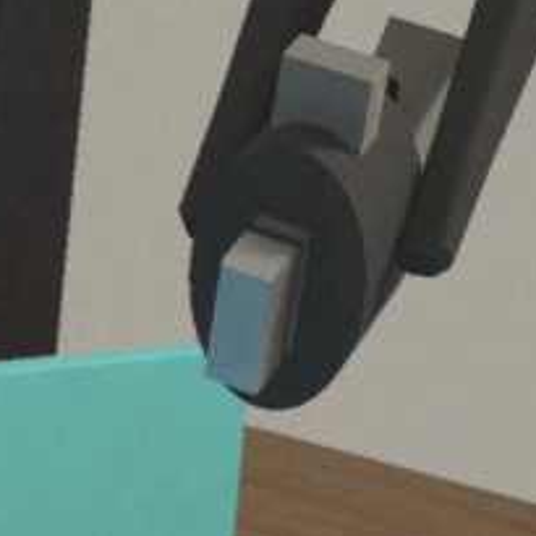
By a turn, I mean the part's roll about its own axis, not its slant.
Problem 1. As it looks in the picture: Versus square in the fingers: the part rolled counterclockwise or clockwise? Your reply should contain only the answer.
Clockwise
